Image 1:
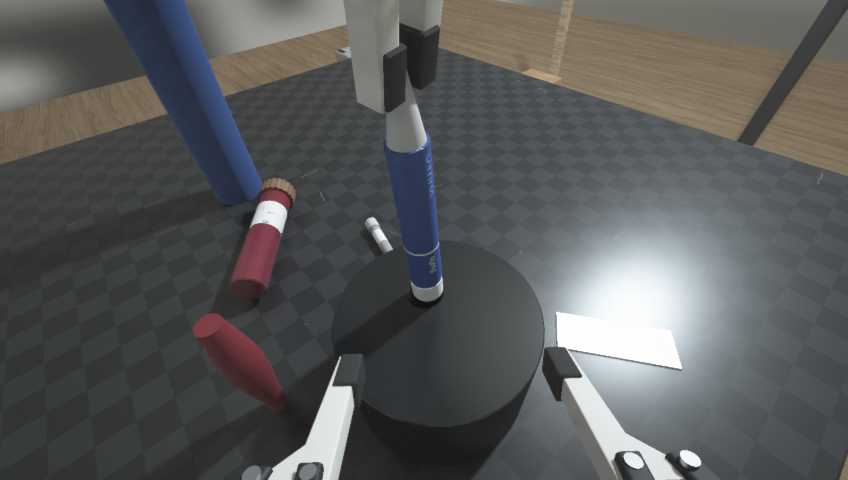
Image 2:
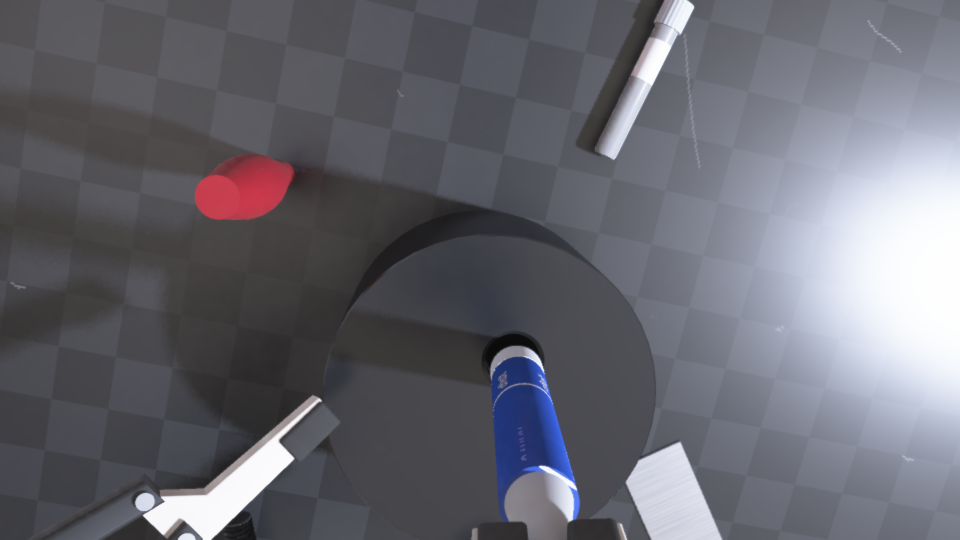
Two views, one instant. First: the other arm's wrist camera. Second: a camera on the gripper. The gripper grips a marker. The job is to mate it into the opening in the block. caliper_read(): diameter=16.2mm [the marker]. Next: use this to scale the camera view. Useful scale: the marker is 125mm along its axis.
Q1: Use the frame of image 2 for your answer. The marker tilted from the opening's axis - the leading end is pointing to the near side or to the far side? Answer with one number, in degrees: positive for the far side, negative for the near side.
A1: 1.5

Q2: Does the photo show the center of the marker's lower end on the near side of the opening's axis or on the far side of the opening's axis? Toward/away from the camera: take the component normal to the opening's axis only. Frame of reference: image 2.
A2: far side

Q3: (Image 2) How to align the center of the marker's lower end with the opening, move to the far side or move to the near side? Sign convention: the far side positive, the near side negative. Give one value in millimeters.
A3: -1.8

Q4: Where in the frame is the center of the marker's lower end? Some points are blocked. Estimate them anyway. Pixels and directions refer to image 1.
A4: (427, 289)

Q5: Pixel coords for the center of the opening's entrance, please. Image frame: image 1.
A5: (424, 292)

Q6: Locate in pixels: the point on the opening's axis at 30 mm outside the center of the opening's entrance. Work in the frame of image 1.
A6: (421, 255)

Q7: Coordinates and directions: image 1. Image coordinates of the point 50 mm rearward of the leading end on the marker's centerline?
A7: (418, 222)

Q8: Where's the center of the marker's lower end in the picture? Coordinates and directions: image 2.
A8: (516, 370)

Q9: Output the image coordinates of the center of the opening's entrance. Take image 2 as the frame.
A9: (513, 361)

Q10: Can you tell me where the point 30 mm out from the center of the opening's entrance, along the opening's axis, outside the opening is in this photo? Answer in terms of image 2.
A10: (523, 393)

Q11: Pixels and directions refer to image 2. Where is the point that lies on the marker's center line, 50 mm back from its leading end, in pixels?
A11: (526, 430)

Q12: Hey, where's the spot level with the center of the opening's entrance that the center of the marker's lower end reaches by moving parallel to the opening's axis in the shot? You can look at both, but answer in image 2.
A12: (515, 366)

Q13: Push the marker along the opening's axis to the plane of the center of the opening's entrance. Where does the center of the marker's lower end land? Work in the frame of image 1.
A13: (428, 293)
